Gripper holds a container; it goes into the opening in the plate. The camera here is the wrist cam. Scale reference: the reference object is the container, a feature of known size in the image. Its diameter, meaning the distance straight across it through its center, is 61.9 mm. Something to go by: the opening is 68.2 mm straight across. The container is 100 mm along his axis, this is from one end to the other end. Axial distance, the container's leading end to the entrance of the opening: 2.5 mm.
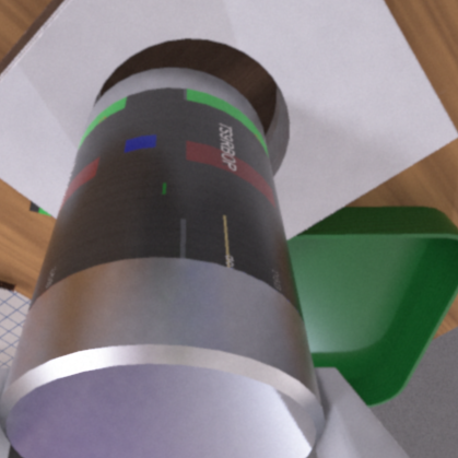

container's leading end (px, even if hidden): (174, 153)
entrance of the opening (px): (189, 141)
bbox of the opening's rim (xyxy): [89, 38, 289, 219]
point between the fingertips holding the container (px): (163, 378)
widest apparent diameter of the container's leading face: 169 px
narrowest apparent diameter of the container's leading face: 144 px
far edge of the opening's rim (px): (189, 219)
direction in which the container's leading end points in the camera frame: [0.01, -0.70, 0.71]
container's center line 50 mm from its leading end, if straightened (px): (172, 251)
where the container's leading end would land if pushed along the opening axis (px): (174, 149)
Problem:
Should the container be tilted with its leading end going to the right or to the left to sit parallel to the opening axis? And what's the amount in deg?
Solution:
left, 1 degree
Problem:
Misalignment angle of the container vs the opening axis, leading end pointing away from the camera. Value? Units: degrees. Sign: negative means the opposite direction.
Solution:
-3
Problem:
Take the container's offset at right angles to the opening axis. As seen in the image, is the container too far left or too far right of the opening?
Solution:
Too far left
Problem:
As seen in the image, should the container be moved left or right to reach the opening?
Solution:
Right
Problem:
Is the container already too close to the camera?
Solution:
No
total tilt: 3 degrees
